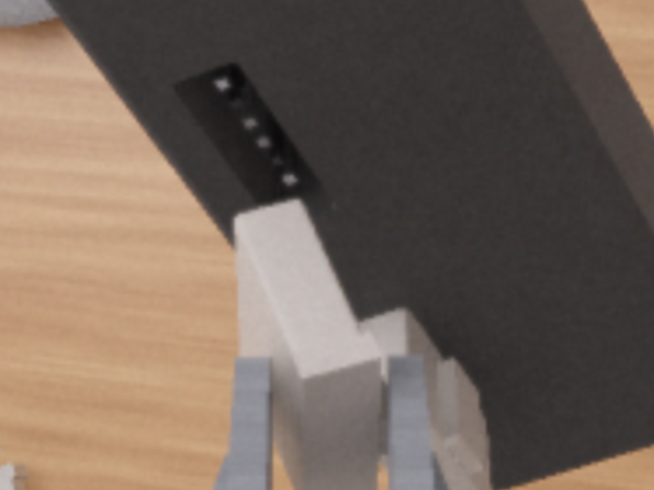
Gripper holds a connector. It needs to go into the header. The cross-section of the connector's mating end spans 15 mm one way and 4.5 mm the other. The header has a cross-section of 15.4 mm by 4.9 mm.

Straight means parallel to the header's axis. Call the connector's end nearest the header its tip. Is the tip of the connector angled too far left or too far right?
Too far left
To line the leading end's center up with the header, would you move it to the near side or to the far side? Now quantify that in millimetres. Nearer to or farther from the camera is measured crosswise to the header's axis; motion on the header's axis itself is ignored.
2.6 mm to the near side
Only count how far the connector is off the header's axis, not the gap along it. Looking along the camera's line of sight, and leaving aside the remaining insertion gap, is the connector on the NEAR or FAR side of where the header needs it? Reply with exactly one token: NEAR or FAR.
FAR
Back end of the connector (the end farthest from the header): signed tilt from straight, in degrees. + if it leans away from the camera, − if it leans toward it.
3°
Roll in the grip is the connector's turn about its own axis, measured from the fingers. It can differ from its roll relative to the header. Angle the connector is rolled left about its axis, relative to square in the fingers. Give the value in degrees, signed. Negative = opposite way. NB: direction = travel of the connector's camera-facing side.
-1
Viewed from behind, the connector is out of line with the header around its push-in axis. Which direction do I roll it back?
Counterclockwise
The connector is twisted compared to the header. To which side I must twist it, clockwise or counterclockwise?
Counterclockwise
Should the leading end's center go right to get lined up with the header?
no
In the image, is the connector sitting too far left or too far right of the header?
Right
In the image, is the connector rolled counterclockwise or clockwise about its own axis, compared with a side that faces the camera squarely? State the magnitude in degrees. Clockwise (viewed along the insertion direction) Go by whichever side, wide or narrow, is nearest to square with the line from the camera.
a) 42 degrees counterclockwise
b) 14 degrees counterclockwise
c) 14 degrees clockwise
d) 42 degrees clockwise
c
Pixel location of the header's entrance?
[256, 148]
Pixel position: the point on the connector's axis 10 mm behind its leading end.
[318, 396]
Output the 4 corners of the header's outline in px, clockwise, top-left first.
[170, 84], [235, 60], [338, 208], [275, 230]
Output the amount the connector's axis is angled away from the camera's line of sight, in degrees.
52
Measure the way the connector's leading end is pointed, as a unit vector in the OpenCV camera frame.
[-0.32, -0.69, 0.65]
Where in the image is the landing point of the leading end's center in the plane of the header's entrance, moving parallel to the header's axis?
[270, 175]
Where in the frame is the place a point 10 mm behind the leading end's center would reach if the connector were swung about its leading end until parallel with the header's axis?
[267, 398]
